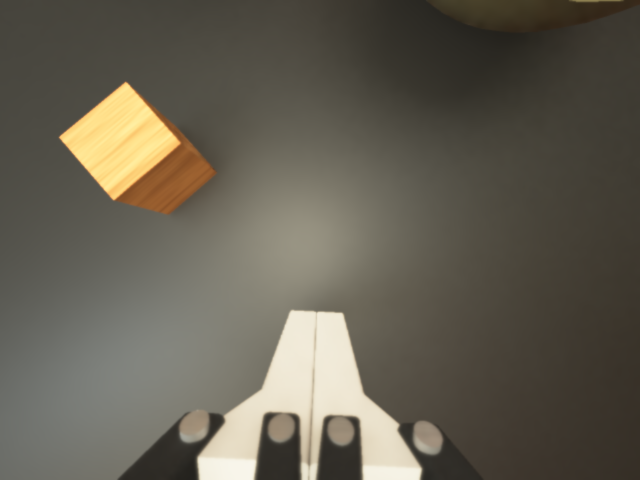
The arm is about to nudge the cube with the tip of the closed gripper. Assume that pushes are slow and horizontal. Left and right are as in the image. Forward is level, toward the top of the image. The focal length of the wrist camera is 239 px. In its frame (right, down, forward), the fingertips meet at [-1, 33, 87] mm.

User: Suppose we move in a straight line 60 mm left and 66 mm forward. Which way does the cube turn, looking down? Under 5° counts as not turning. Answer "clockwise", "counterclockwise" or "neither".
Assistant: counterclockwise

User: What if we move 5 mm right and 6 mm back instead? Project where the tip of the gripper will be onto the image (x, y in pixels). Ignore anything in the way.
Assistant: [330, 346]
